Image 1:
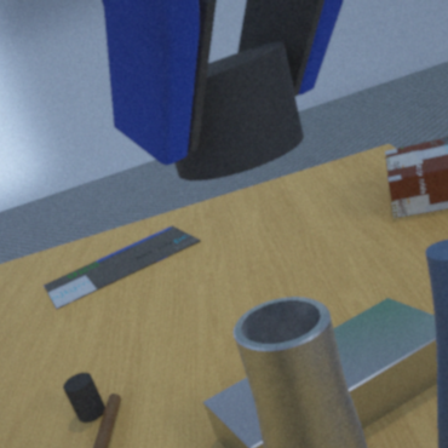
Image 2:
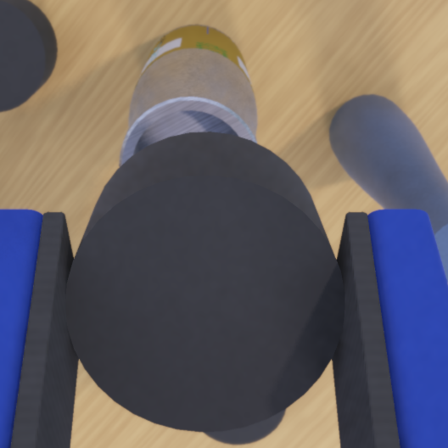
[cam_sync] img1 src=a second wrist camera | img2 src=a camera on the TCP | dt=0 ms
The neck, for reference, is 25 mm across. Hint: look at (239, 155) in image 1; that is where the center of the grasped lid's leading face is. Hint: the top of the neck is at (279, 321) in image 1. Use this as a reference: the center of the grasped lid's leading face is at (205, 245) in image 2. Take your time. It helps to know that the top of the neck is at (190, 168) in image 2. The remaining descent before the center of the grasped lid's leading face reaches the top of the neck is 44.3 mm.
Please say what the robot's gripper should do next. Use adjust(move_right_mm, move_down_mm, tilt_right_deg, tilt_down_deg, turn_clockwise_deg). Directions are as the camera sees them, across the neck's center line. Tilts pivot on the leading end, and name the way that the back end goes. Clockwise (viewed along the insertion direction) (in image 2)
adjust(-2.7, 1.6, 0, 0, 0)
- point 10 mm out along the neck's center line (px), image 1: (270, 288)
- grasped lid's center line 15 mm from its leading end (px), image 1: (221, 91)
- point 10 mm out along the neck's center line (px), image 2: (189, 184)
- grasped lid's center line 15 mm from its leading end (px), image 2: (205, 291)
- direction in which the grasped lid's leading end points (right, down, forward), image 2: [0.00, -0.35, 0.94]
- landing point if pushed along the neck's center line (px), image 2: (205, 159)
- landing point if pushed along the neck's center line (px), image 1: (282, 314)
